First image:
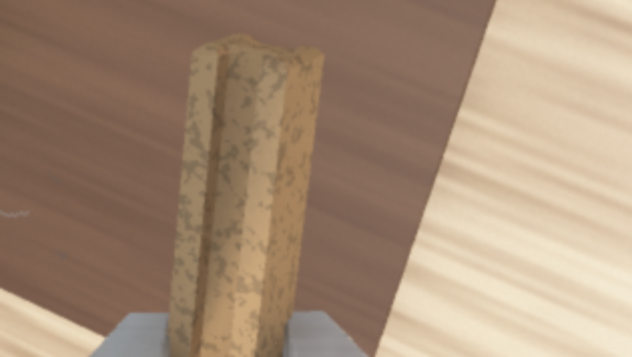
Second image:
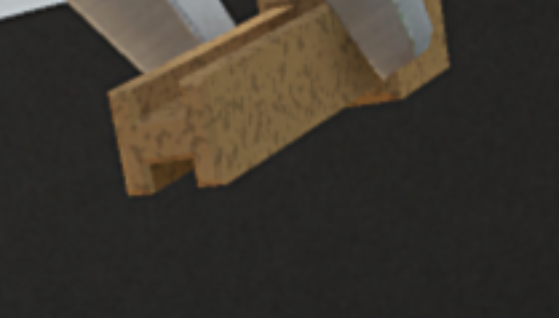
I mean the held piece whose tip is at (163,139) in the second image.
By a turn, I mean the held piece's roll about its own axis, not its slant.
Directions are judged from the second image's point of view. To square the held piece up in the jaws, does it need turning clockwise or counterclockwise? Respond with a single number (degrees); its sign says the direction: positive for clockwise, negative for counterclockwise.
-25
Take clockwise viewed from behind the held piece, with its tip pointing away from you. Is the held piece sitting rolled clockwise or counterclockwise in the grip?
Counterclockwise
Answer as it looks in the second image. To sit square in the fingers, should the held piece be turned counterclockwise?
Yes
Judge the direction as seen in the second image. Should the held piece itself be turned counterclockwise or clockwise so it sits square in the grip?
Counterclockwise
